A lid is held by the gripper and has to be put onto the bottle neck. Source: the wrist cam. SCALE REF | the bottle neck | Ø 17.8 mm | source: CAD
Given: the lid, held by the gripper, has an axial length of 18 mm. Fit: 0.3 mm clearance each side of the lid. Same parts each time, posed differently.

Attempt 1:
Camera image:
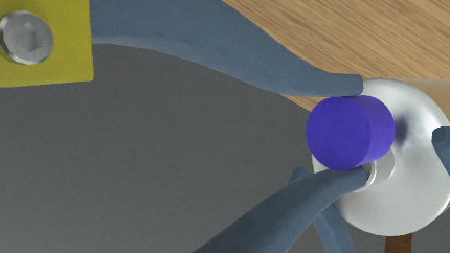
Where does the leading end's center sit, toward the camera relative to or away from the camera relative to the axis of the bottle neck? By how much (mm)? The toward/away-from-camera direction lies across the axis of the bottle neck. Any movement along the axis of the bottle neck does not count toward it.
Toward, 9.6 mm

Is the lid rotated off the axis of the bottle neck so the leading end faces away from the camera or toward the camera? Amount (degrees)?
0°
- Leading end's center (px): (364, 128)
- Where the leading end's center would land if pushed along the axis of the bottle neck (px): (368, 127)
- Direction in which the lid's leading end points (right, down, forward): [0.52, -0.07, 0.85]

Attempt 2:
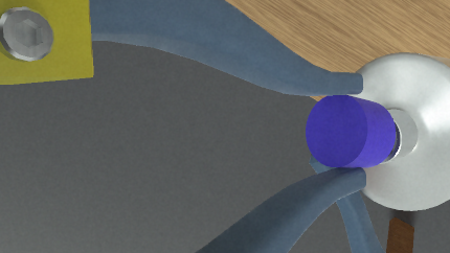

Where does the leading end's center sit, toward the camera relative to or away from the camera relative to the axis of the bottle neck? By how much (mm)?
Toward, 0.6 mm

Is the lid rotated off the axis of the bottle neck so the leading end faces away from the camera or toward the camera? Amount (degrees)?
Toward, 2°
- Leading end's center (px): (365, 134)
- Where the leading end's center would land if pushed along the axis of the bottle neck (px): (376, 131)
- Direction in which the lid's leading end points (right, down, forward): [0.57, 0.09, 0.81]

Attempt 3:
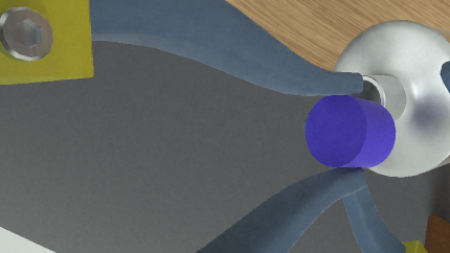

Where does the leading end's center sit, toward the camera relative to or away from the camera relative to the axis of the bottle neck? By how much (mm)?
Toward, 5.7 mm

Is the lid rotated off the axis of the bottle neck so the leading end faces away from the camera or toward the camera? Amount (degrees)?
Away, 2°
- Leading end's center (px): (366, 134)
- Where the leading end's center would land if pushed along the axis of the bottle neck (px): (380, 131)
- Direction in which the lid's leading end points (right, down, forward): [0.59, 0.10, 0.80]
